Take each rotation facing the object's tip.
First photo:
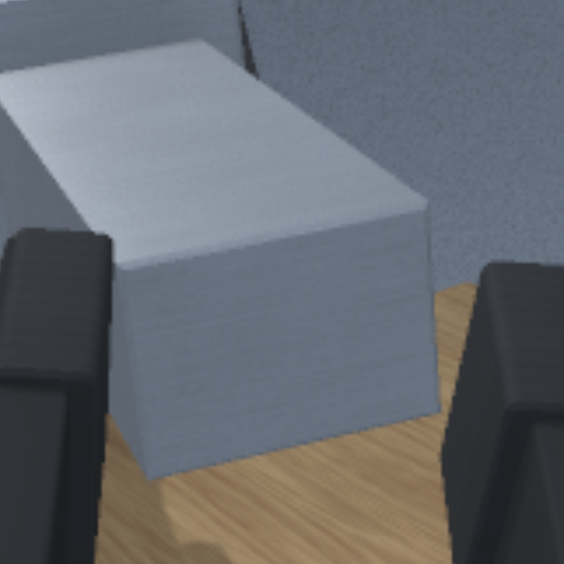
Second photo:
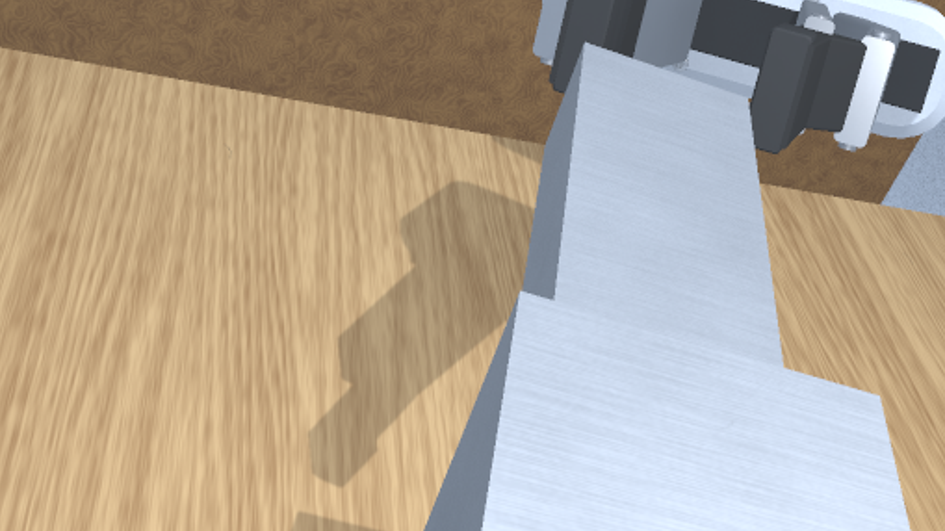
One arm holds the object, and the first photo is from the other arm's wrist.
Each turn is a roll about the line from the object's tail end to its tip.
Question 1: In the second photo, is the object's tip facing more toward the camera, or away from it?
away
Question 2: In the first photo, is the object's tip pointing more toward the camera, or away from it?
toward
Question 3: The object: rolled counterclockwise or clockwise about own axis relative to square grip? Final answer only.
counterclockwise
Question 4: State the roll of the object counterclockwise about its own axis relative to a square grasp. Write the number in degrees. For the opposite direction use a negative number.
20
